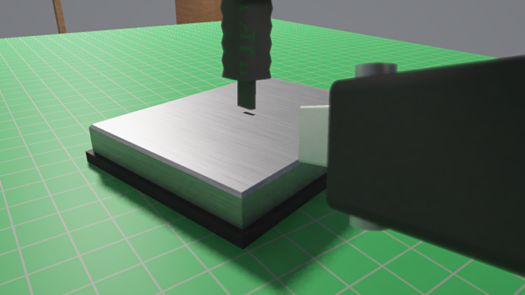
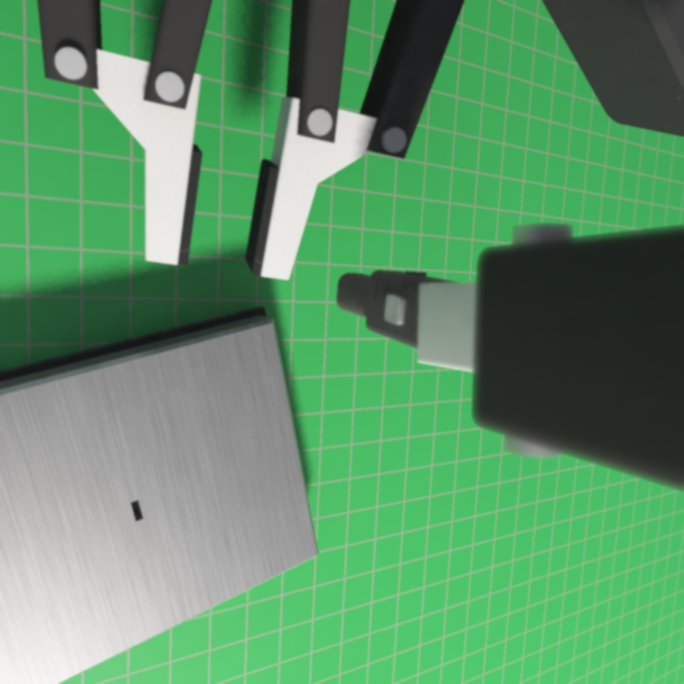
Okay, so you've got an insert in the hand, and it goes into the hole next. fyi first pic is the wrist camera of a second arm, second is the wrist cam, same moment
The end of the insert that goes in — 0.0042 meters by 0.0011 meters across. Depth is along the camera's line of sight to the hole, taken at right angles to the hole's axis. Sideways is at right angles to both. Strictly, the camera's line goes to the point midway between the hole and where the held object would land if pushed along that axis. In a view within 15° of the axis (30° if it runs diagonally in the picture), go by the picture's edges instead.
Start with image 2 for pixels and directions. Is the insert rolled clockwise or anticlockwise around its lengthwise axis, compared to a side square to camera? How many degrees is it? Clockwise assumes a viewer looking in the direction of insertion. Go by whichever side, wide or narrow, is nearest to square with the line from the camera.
anticlockwise, 11.9°

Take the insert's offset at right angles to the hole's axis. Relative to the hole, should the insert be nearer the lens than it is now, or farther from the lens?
Nearer

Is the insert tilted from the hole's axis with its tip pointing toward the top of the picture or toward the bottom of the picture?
up

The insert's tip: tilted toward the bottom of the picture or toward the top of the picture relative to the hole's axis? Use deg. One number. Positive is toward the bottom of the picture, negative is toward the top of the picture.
-6.1

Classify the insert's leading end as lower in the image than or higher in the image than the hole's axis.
higher

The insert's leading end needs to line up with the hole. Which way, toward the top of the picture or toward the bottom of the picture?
down

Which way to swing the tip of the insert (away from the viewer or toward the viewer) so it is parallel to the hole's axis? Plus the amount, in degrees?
toward, 0.7°

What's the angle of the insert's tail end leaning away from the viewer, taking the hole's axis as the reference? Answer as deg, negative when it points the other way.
-0.7

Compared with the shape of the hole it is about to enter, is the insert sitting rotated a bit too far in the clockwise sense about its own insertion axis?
Yes

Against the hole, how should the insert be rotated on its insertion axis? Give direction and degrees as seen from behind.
Anticlockwise 13.9°

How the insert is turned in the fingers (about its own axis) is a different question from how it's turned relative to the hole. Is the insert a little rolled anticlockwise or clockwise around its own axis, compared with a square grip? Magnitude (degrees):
anticlockwise, 0.4°
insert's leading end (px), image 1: (246, 107)
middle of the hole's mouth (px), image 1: (249, 113)
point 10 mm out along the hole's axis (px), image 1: (249, 85)
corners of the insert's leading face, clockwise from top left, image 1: (237, 105), (242, 105), (255, 109), (250, 110)
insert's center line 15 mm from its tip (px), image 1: (246, 19)
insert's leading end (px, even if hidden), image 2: (341, 288)
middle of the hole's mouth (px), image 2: (137, 510)
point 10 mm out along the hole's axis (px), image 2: (147, 528)
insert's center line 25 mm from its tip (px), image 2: (404, 306)
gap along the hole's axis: 24.1 mm
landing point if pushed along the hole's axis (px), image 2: (291, 284)
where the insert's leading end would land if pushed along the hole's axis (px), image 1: (247, 219)
